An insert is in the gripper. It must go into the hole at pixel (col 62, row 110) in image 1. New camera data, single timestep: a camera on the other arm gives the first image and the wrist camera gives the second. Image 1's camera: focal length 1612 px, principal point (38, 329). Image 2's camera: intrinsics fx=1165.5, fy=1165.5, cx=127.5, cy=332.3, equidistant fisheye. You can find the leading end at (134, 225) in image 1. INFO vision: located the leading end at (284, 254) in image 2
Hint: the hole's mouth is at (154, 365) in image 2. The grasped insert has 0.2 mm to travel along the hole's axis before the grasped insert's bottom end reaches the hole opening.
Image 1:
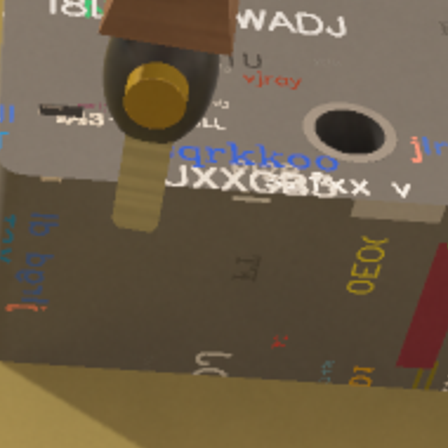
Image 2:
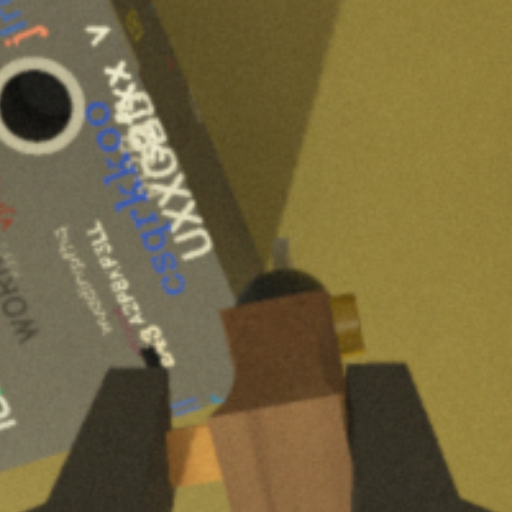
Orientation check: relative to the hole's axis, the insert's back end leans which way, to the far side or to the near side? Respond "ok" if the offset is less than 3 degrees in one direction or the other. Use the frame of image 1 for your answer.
ok

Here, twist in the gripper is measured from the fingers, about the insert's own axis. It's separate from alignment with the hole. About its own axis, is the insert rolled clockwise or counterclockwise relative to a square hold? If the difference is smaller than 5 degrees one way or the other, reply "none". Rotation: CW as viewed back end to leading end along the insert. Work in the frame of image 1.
Counterclockwise

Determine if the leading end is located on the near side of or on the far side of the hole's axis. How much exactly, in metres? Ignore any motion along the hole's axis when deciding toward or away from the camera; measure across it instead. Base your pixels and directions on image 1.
0.021 m to the near side

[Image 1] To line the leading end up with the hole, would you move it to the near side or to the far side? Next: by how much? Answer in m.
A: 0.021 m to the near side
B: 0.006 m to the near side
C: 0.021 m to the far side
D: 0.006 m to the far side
C

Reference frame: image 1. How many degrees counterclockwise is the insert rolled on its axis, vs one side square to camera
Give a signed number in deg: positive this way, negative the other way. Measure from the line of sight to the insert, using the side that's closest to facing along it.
0

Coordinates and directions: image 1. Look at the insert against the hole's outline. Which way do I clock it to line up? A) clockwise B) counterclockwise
B

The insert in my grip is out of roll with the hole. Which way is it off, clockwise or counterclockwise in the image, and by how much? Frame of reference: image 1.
Clockwise, by 8°.
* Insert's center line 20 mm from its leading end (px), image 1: (156, 97)
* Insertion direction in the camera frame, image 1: [-0.08, 0.70, 0.71]
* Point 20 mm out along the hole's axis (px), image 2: (139, 439)
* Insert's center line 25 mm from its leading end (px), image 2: (286, 336)
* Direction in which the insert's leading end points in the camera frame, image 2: [0.11, -0.42, 0.90]
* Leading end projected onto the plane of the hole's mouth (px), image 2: (284, 254)
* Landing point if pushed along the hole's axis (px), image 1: (134, 226)
